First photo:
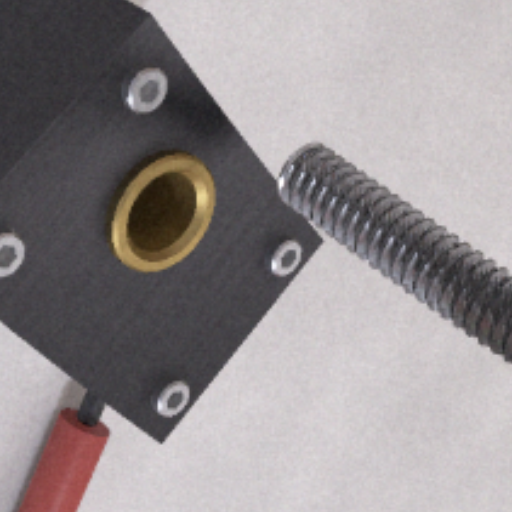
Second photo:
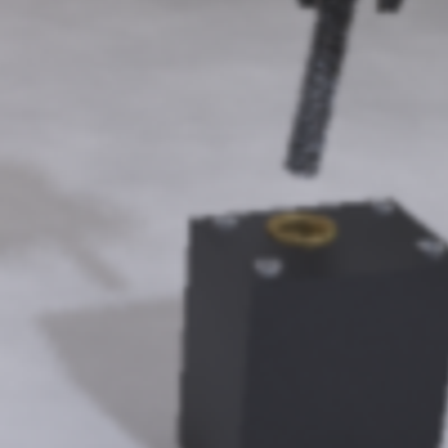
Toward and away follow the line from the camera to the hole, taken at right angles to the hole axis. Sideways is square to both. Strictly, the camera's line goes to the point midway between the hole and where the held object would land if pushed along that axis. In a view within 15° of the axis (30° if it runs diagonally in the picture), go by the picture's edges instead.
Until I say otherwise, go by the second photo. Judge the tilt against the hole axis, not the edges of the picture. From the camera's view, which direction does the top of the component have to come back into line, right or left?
Left
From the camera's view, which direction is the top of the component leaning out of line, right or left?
Right
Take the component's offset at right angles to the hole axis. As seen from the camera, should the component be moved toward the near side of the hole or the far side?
near
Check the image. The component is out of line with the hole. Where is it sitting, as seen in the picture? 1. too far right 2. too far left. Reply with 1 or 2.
2
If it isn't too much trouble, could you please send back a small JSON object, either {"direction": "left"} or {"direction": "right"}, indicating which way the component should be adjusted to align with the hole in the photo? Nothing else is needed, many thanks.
{"direction": "right"}
